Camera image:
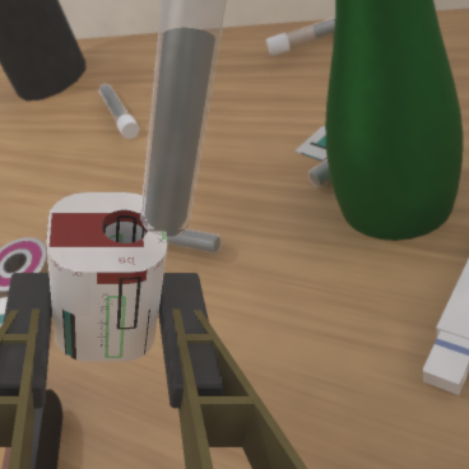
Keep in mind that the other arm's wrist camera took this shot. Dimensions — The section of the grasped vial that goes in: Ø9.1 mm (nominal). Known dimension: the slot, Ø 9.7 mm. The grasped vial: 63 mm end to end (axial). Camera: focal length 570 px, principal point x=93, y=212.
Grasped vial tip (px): x=164, y=222
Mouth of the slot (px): x=125, y=226
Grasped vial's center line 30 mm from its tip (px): x=184, y=69
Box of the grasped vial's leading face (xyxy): [142, 209, 186, 236]
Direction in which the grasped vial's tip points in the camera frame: [-0.03, 0.79, 0.61]
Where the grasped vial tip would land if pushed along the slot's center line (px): x=160, y=255
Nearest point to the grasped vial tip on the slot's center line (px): x=126, y=193
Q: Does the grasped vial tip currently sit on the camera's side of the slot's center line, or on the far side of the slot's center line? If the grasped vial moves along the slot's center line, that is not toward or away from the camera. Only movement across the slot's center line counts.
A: Camera's side
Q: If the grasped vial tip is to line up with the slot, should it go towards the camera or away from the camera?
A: Away
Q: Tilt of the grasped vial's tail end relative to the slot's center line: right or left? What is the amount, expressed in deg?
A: Right, 1°
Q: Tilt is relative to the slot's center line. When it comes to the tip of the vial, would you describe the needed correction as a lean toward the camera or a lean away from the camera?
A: Away
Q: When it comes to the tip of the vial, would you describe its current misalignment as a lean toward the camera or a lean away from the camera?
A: Toward
